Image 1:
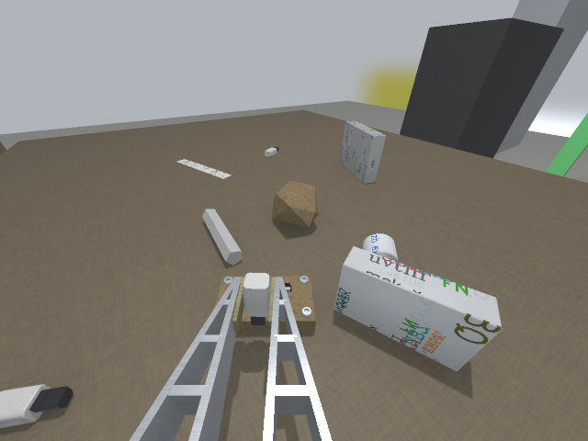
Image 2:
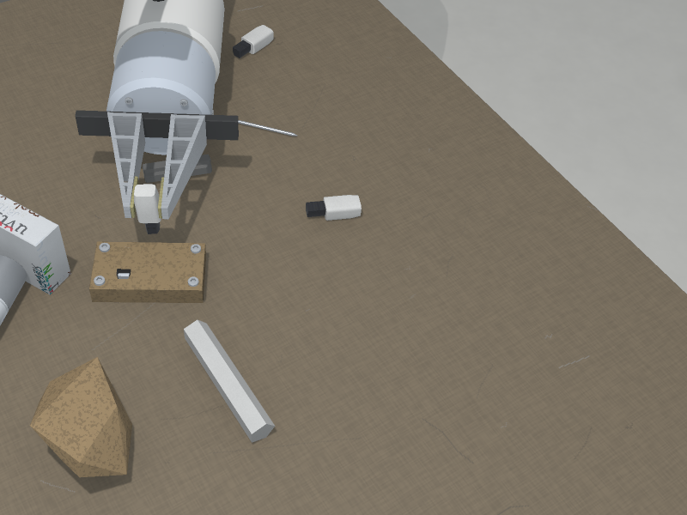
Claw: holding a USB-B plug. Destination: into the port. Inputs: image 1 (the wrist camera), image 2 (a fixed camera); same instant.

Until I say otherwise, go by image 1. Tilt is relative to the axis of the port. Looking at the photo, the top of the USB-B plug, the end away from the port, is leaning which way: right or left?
right

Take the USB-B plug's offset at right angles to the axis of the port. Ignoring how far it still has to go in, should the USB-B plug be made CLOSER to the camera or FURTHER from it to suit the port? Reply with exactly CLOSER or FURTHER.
FURTHER

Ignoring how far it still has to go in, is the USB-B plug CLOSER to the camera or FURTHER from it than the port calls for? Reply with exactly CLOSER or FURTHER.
CLOSER

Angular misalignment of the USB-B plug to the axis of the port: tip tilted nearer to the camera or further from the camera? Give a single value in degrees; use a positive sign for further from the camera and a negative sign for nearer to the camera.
1

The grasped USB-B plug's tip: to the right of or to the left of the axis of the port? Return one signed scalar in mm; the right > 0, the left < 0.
-18.6

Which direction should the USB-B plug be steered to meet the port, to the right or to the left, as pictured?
It should be steered to the right.
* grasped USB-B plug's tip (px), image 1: (258, 319)
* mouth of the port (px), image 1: (285, 287)
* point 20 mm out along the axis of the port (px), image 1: (285, 268)
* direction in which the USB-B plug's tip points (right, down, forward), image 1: [-0.05, 0.81, 0.59]
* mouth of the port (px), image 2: (123, 273)
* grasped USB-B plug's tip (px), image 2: (153, 229)
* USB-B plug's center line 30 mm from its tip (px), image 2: (146, 196)
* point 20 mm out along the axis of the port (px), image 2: (119, 252)
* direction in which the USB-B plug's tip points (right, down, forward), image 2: [-0.02, 0.63, 0.78]
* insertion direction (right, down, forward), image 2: [-0.07, 0.63, 0.78]
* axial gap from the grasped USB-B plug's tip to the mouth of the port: 7.5 mm
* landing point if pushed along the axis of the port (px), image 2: (154, 237)
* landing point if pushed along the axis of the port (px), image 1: (259, 326)

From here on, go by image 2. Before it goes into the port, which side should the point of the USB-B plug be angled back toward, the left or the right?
It should be angled back toward the left.
